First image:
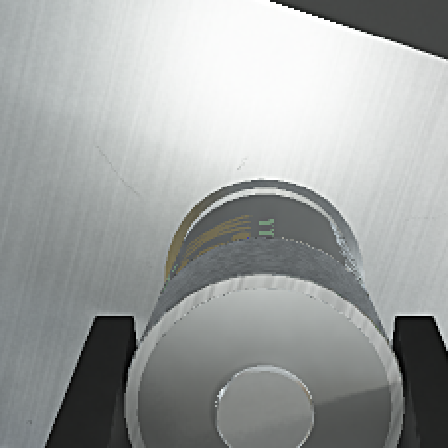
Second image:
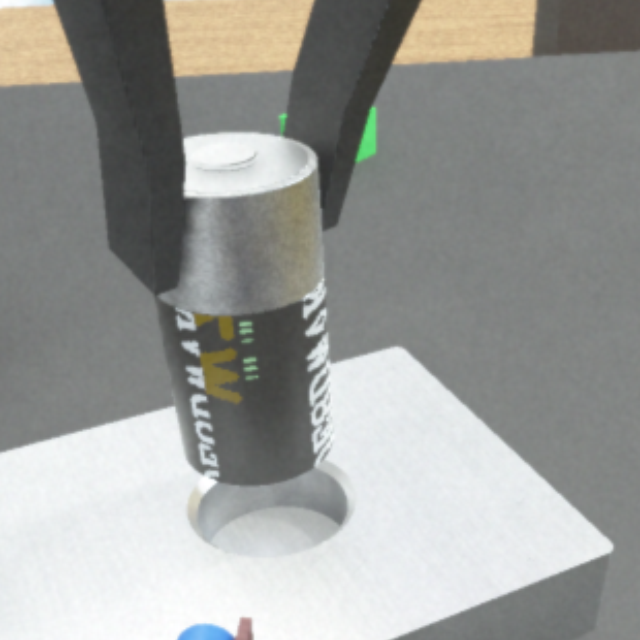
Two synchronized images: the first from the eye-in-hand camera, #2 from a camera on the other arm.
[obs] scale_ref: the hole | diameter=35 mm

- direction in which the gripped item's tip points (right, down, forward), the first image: [0.00, -0.31, 0.95]
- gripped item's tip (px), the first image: (264, 286)
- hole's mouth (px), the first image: (264, 279)
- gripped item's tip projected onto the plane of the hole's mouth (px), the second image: (265, 495)
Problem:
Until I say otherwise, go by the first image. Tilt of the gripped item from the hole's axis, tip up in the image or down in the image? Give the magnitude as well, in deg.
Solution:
0°
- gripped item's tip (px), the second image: (259, 441)
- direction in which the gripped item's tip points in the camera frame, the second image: [0.01, 0.77, 0.64]
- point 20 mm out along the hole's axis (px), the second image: (263, 428)
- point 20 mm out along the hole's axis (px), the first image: (264, 305)
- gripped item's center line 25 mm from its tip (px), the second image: (246, 340)
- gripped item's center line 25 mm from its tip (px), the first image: (264, 325)
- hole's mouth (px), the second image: (272, 500)
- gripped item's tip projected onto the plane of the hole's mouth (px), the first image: (264, 267)
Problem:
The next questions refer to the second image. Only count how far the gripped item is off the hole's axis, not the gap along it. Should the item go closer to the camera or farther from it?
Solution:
Closer
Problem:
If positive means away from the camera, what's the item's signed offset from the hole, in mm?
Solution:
+2.0 mm
